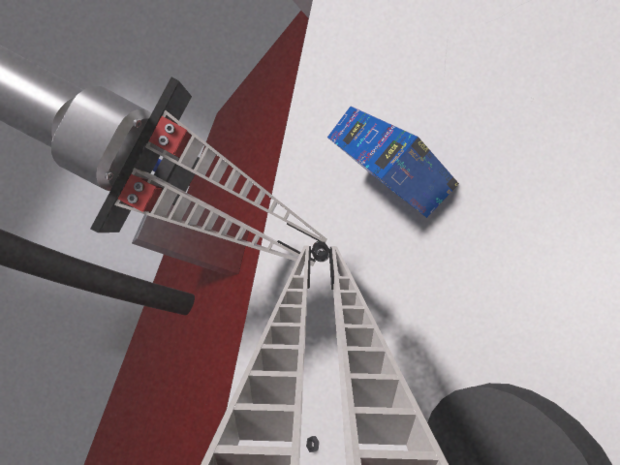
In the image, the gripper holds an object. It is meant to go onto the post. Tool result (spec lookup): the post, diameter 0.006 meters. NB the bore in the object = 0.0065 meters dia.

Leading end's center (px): [320, 250]

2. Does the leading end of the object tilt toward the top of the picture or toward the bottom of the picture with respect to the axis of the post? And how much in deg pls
0 degrees
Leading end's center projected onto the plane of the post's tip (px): [320, 250]
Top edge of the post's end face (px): [322, 250]
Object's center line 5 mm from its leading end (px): [320, 250]
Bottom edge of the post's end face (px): [322, 260]
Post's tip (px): [322, 255]
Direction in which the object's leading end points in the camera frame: [0.01, 0.01, 1.00]

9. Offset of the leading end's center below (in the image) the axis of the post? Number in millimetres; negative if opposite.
-3.1

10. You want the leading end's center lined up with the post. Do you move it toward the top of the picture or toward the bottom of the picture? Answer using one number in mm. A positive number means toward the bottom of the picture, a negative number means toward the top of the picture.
3.1
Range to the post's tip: 16.1 cm

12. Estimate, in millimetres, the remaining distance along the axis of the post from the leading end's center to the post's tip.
Can't tell exactly from nearly end-on: roughly 0 to 4 mm. A side view would help.
